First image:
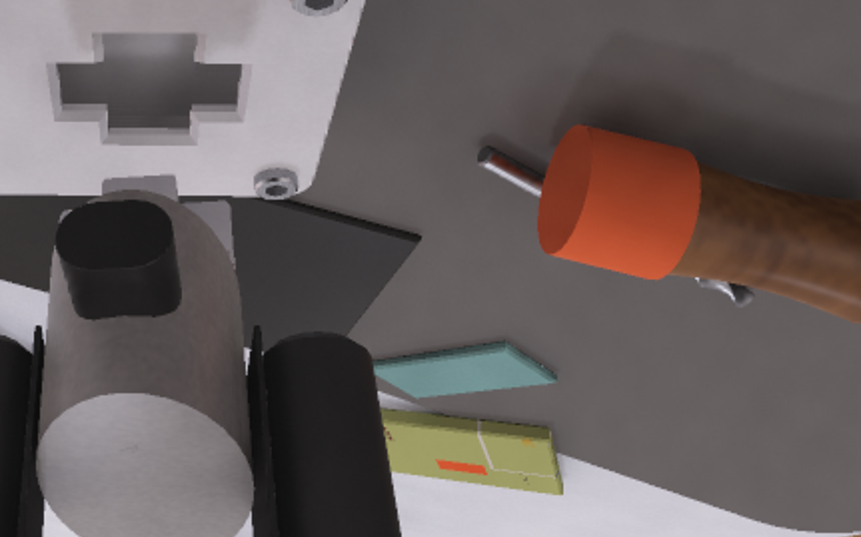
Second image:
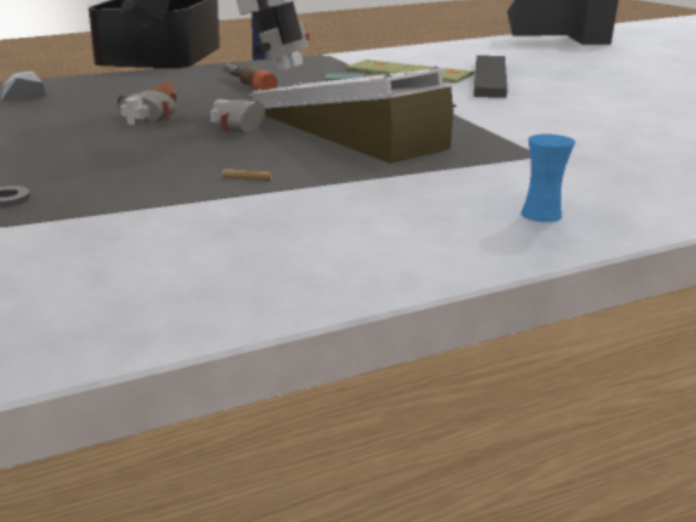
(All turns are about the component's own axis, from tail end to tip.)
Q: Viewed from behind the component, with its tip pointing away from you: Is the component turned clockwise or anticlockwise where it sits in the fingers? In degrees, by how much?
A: 6° anticlockwise
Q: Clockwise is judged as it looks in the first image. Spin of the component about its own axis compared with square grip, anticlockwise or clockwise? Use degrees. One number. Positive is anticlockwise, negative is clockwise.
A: 6
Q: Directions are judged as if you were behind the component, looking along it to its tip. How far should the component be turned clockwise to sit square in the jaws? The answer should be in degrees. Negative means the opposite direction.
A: 6
